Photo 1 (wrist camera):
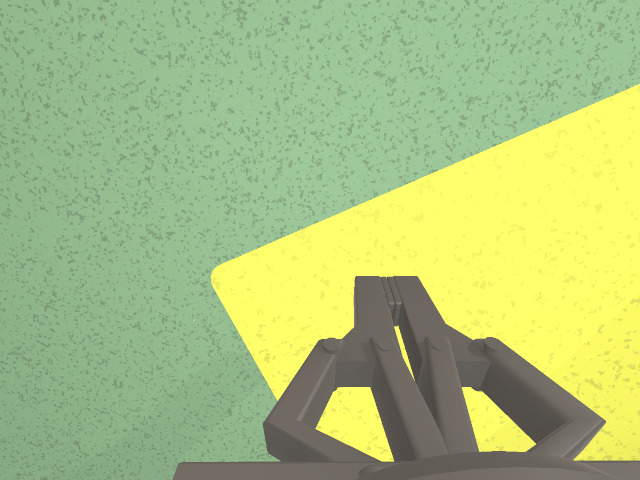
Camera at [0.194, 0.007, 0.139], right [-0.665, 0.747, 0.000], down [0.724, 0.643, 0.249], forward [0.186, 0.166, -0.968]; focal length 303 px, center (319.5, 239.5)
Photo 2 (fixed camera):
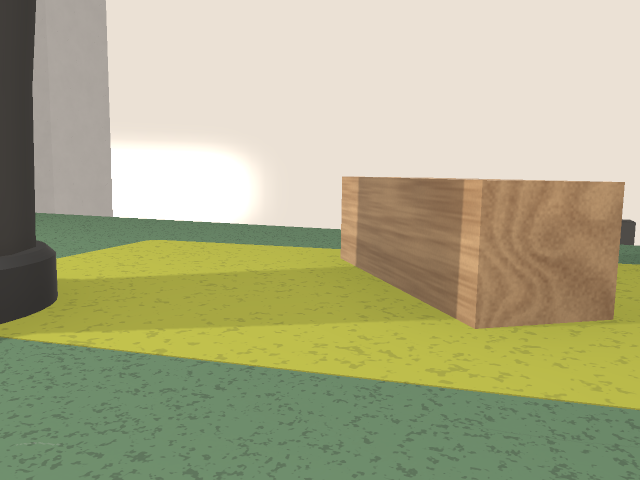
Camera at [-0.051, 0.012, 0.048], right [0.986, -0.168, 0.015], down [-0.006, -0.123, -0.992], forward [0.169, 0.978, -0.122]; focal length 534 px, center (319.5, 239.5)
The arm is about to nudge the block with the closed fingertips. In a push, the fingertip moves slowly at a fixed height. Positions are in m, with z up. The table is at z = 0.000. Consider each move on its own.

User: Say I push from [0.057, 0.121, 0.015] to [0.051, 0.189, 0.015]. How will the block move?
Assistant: It slides along with almost no turn.

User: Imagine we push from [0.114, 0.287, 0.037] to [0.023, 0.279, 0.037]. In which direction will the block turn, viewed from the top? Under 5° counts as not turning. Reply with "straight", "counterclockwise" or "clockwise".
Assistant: counterclockwise

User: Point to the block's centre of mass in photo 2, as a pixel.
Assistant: [444, 230]

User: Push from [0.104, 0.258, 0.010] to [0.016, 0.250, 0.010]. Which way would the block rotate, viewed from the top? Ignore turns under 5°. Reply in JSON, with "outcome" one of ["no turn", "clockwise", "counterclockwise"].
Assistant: {"outcome": "counterclockwise"}
